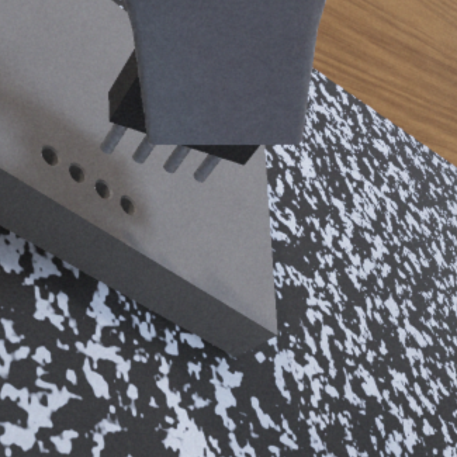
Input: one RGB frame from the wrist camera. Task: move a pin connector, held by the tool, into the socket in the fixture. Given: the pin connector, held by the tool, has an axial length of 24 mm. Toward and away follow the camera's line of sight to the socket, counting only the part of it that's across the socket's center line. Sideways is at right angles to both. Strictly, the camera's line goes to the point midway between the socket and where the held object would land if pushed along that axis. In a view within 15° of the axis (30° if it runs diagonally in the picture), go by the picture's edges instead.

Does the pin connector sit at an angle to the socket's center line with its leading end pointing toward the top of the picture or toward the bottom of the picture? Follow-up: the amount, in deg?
Down, 16°
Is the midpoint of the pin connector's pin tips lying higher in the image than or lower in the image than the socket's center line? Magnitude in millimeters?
Lower, 3.3 mm
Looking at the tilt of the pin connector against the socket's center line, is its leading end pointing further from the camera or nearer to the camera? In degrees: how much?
Further, 7°
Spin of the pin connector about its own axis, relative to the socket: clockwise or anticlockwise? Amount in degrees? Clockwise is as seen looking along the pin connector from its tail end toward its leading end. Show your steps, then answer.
Across its leading end, its midline runs from (100, 146) to (204, 178)
Matched to the socket, that would run from (100, 143) to (204, 182)
So it's rolled about 5° anticlockwise
So: Anticlockwise, 5°
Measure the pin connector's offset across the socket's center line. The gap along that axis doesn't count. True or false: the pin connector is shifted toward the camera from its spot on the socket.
False
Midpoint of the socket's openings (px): (91, 181)
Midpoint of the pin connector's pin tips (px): (153, 163)
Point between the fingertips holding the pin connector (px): (224, 92)
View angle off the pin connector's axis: 51°
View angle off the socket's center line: 53°
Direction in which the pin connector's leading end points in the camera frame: [-0.50, 0.66, 0.57]
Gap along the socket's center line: 10.1 mm
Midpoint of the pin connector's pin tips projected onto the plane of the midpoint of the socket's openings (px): (108, 195)
